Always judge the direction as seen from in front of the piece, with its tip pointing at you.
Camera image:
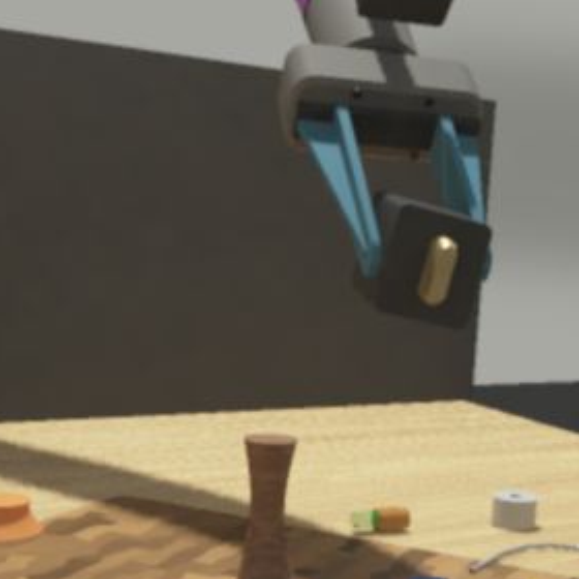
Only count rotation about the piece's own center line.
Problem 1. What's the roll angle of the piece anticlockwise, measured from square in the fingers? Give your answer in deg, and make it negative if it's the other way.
-10
